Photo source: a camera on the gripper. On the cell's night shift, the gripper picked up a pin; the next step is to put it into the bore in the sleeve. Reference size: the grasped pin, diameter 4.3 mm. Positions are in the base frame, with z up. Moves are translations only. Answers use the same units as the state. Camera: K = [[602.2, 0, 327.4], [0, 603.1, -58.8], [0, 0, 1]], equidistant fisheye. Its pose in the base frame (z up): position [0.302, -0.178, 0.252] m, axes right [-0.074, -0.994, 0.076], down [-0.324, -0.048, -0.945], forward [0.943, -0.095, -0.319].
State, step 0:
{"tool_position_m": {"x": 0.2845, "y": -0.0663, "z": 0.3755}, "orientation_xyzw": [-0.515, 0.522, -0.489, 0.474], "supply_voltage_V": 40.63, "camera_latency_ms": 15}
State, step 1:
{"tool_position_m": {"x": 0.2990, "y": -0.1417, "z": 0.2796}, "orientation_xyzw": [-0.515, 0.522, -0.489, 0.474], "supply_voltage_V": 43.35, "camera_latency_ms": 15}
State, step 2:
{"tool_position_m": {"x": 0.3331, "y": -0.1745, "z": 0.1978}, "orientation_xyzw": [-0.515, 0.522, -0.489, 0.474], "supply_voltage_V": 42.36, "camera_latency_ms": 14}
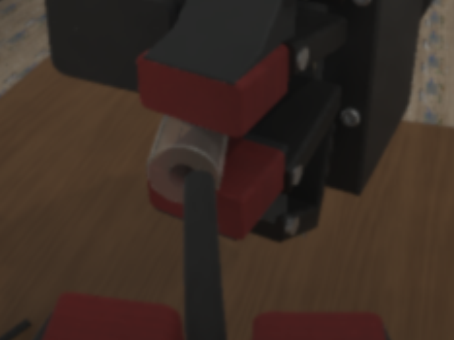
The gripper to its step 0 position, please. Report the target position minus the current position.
{"x": -0.0486, "y": 0.1082, "z": 0.1777}
